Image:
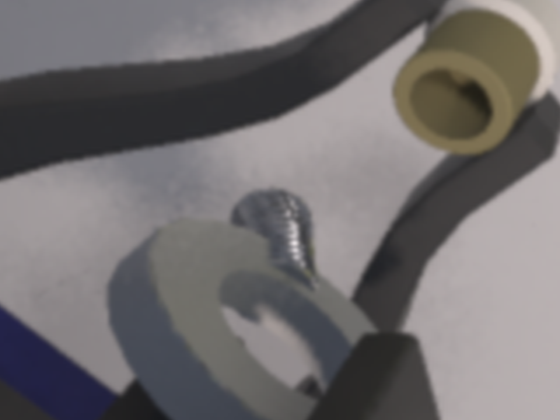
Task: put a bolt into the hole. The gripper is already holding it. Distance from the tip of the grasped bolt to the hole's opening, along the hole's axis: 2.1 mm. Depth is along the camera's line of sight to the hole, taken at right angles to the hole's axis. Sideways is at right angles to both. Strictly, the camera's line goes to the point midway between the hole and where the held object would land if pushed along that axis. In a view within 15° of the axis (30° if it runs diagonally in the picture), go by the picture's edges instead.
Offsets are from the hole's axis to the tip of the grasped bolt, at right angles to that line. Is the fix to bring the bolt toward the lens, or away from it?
Toward the lens, 30.3 mm.
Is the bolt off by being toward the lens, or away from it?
Away from the lens, 30.3 mm.
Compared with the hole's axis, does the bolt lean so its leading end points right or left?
left
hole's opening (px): [451, 104]
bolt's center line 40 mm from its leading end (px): [277, 405]
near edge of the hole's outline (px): [473, 78]
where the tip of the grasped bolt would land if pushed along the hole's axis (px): [278, 209]
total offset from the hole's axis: 31.5 mm
